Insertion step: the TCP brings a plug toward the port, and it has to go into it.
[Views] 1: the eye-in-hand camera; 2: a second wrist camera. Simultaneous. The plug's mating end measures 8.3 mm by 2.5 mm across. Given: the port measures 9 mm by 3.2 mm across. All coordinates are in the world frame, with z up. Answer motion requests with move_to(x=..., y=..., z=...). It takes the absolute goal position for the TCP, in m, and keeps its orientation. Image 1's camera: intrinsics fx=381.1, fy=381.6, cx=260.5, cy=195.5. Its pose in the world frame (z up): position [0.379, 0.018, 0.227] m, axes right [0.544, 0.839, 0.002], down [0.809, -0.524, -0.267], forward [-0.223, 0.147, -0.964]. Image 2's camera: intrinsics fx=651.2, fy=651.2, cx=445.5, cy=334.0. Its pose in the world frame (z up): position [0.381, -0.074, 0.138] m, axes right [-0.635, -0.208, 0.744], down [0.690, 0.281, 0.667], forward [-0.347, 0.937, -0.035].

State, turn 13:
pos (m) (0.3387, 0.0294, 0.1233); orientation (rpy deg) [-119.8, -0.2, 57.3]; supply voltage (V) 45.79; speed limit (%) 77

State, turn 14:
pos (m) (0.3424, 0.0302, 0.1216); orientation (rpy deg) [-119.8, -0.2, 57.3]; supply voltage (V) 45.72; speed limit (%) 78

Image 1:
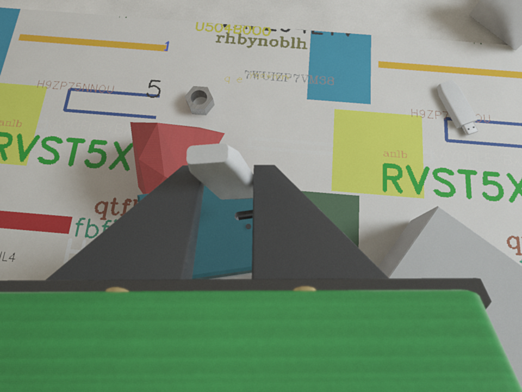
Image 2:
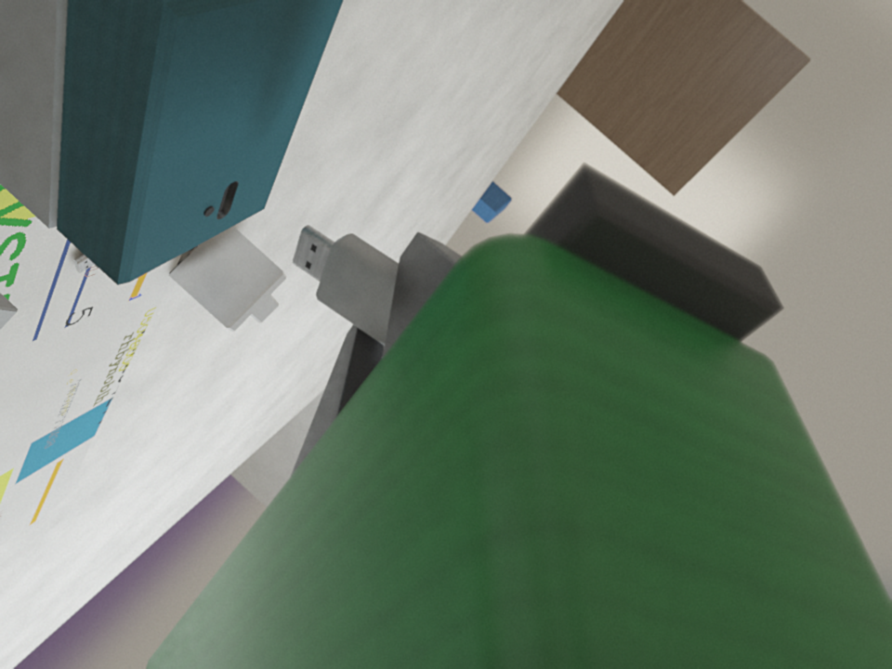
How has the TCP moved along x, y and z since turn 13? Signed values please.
(0.0037, 0.0008, -0.0017)
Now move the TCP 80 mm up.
move_to(x=0.3424, y=0.0302, z=0.2016)
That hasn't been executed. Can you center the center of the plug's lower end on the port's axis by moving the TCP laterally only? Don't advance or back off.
move_to(x=0.3457, y=0.0288, z=0.1216)
